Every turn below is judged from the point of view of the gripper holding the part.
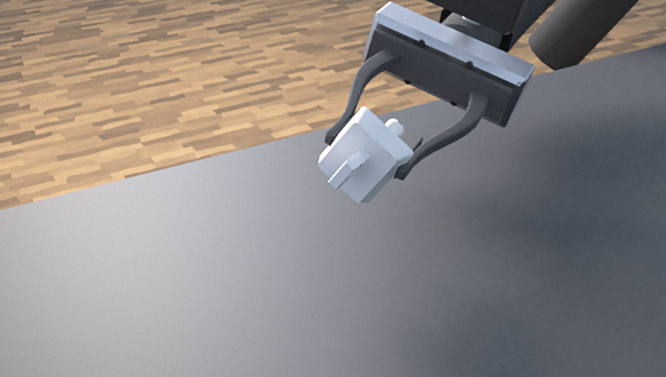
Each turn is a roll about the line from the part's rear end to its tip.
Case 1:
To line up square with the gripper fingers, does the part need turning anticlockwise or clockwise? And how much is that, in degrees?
clockwise, 19 degrees
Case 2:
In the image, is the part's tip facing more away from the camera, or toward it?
toward
